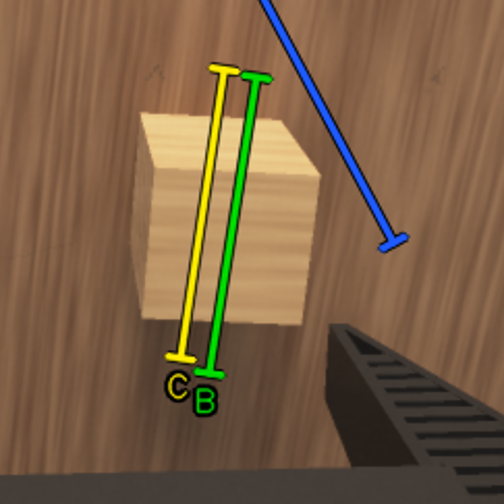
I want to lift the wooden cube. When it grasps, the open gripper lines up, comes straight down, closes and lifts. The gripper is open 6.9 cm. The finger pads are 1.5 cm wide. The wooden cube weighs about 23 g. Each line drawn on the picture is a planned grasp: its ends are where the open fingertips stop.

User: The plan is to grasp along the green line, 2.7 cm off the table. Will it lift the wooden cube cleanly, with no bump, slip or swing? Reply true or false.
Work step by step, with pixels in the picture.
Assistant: Open fingertips: [209, 373] and [256, 77]
Way in: clear.
The fingers overlap it by 0.7 cm from their tips.
Width at the pads: 3.3 cm
Once gripped, the pads press on it head-on.
Weight: about 23 g
Center of mass: [215, 212], 0.2 cm horizontally from the middle of where it's gripped
The pads can hold that.
Answer: true
